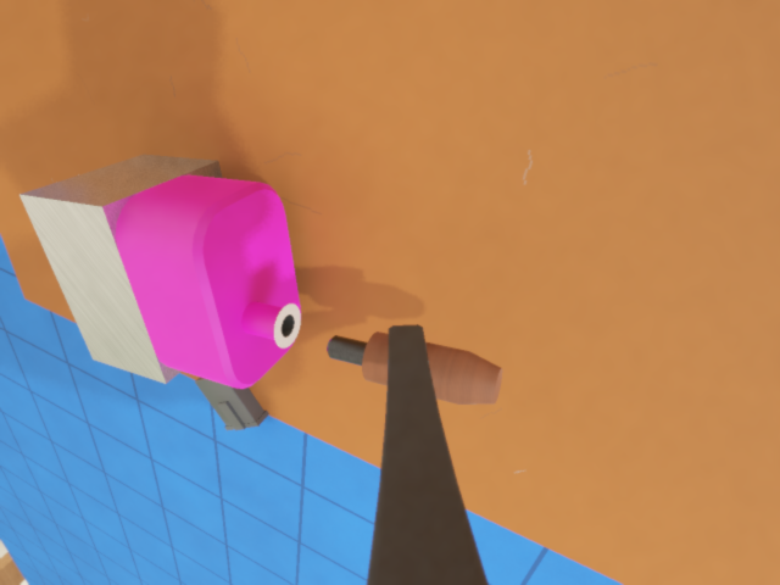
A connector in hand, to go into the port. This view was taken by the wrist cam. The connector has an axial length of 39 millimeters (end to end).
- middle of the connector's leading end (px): [330, 346]
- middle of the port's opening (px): [287, 325]
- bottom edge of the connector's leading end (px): [329, 354]
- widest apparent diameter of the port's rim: 24 px
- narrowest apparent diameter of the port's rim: 13 px
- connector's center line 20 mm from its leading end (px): [410, 365]
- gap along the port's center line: 14.4 mm
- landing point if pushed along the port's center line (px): [280, 333]
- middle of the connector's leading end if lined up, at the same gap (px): [338, 337]

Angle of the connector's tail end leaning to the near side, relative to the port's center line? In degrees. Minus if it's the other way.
0

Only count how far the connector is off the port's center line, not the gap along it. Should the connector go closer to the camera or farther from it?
Farther

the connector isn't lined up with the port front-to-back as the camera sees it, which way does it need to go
back, away from the camera
